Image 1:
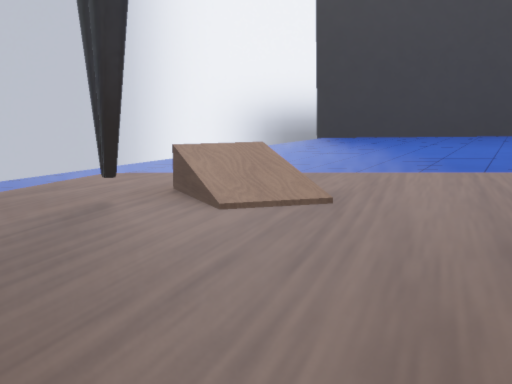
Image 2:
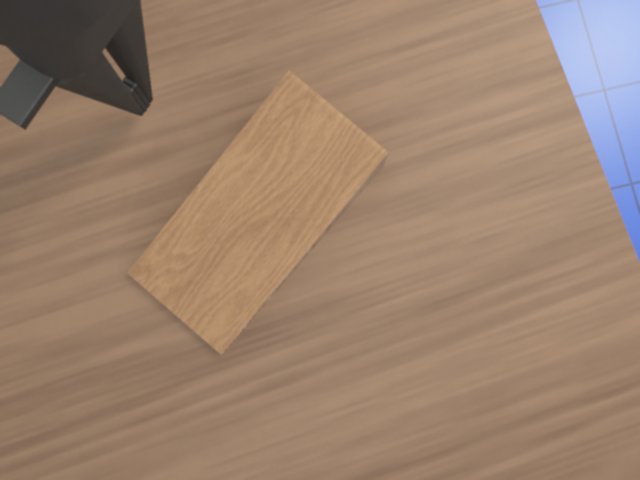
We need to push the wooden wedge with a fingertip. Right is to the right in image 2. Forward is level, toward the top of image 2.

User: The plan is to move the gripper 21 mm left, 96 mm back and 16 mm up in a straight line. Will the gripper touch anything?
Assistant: No
